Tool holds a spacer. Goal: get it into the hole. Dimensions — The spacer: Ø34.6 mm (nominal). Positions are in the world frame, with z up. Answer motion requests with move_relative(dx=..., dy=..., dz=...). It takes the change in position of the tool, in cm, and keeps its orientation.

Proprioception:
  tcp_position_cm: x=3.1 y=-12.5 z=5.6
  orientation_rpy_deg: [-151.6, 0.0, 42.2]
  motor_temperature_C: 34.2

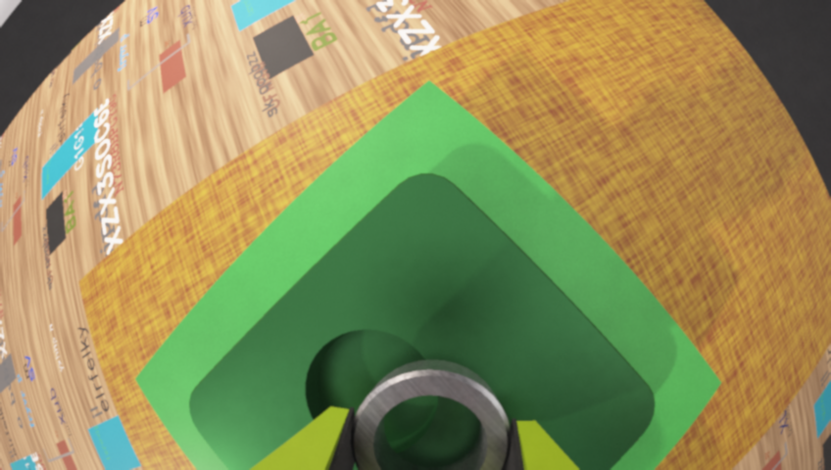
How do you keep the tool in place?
move_relative(dx=0.0, dy=0.0, dz=0.0)
